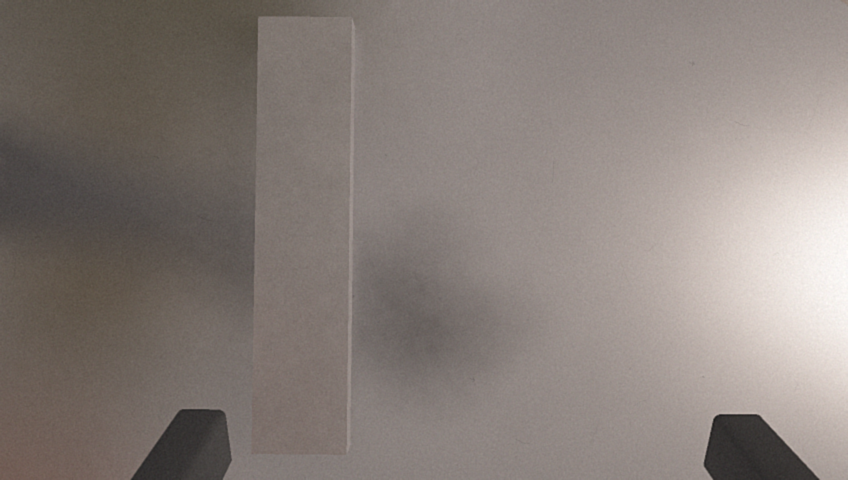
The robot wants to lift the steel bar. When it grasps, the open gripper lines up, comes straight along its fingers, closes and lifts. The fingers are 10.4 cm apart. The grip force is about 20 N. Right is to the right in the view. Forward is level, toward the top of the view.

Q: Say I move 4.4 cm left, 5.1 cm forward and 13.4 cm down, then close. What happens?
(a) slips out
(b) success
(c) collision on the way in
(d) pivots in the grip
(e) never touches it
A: b
